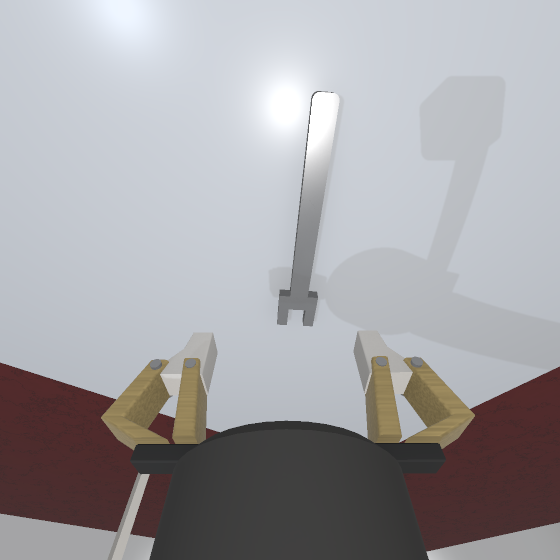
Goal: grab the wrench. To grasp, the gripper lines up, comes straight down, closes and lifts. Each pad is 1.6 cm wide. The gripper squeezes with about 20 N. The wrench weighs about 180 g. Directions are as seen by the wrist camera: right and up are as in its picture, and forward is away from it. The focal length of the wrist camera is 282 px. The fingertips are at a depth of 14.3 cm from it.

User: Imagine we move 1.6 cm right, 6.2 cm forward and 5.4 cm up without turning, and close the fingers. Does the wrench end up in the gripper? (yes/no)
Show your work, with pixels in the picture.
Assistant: Open fingertips: [256, 250] and [353, 249]
Their height above the table: 0.5 cm
Way in: clear.
The fingers overlap it by 0.3 cm from their tips.
Width at the pads: 1.5 cm
Once gripped, the pads press on it head-on.
Weight: about 180 g
Center of mass: [305, 246], 0.3 cm horizontally from the middle of where it's gripped
The pads can hold that.
Answer: yes
